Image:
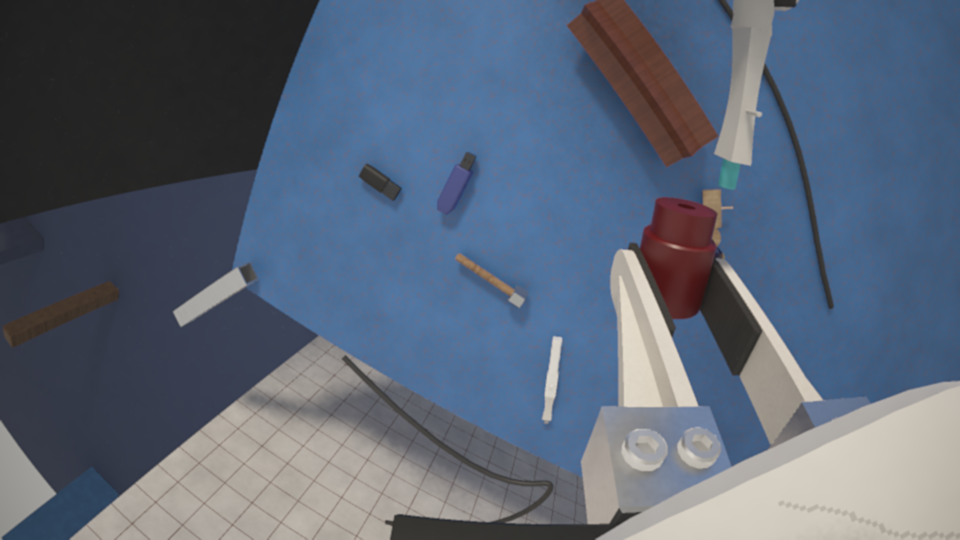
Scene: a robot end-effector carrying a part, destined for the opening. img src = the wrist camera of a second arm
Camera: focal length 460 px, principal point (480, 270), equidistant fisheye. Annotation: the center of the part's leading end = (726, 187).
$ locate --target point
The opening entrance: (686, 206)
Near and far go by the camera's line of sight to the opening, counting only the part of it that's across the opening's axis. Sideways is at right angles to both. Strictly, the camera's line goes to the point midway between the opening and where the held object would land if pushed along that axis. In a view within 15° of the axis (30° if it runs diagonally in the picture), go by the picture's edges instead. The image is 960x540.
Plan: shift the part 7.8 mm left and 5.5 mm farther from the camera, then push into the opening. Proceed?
Yes. It's already straight, so go ahead.
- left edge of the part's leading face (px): (717, 184)
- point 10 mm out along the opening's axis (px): (694, 162)
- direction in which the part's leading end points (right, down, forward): [-0.07, 0.91, 0.42]
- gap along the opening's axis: 7.3 mm
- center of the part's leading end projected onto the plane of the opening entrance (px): (719, 220)
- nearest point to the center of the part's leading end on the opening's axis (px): (692, 174)
